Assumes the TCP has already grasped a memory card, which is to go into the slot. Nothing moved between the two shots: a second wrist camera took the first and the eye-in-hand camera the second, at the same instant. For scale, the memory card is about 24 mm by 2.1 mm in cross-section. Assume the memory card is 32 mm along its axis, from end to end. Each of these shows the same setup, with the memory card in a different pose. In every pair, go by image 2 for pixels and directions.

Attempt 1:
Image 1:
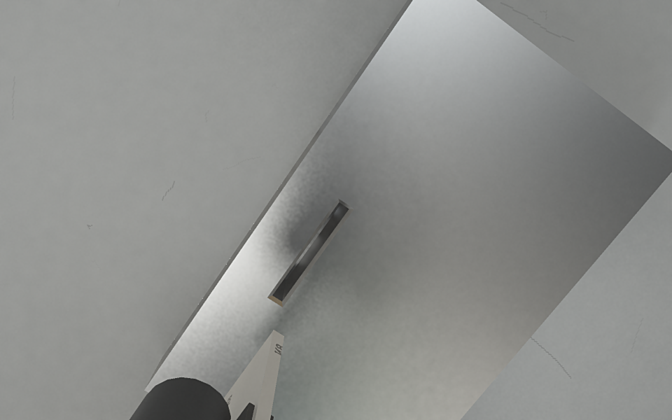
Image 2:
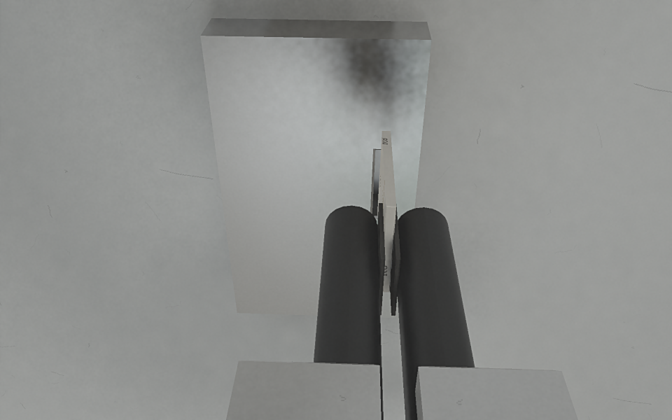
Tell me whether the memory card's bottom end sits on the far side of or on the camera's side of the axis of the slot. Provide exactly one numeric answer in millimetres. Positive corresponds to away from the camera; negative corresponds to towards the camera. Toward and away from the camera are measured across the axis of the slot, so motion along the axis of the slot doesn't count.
-19
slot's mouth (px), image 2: [377, 185]
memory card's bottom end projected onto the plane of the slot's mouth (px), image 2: [381, 129]

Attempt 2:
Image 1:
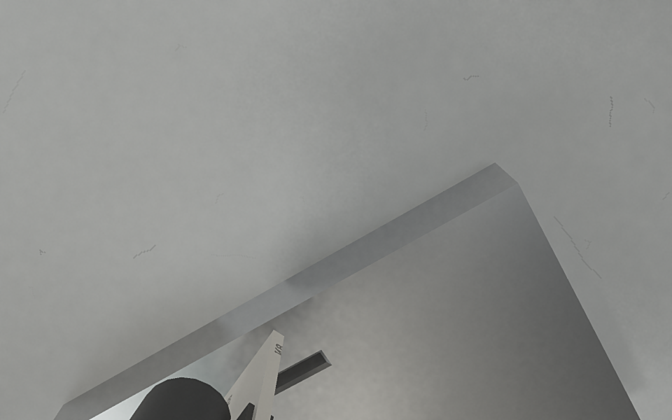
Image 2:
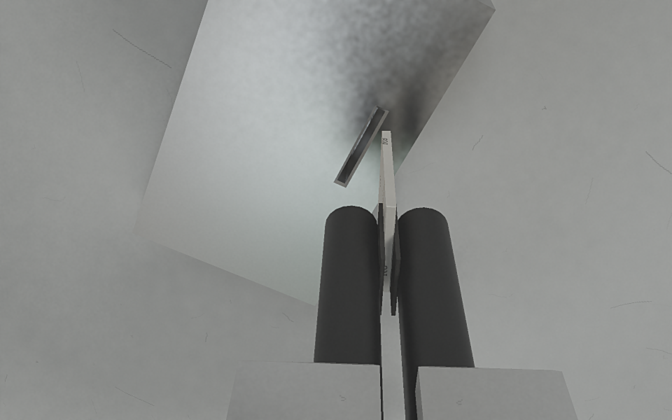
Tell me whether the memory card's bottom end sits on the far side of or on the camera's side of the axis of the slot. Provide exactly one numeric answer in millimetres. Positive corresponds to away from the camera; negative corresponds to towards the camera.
3
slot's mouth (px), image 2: [360, 148]
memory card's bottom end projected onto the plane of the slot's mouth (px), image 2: [384, 158]
